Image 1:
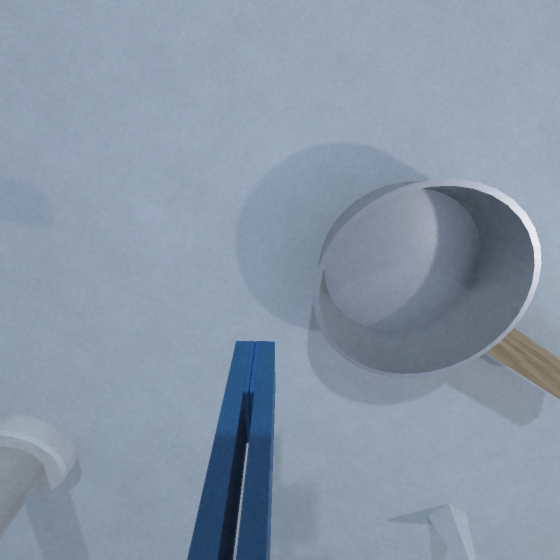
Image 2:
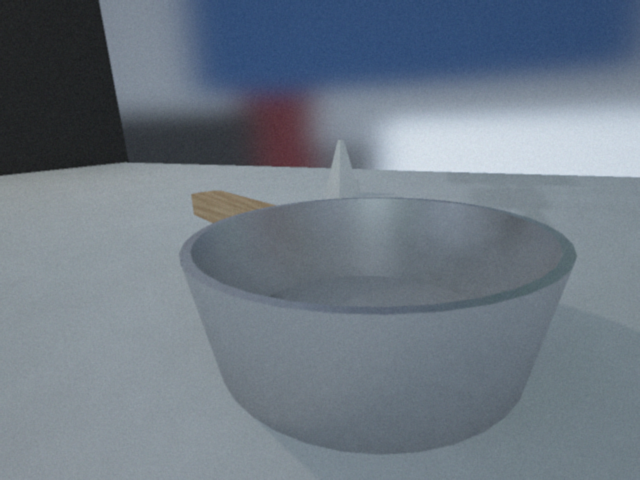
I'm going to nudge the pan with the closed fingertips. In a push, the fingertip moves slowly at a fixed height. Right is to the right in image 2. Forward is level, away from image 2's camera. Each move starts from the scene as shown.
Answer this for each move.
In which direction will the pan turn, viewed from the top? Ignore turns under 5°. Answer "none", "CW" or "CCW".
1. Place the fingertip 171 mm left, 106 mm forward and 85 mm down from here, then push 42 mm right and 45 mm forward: CW
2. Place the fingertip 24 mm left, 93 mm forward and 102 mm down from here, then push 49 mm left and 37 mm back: none
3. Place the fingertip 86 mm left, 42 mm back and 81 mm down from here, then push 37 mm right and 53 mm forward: CCW
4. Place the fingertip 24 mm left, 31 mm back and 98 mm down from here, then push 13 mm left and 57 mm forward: CCW
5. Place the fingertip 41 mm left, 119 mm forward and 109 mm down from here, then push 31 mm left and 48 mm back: none
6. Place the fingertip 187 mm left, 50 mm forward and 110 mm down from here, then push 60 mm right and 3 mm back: none
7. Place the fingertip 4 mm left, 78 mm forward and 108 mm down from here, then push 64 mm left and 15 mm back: CCW
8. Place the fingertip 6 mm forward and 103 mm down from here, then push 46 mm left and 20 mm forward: none
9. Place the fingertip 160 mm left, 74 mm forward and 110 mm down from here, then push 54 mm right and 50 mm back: CCW
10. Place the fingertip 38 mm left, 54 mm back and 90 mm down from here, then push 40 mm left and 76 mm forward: none
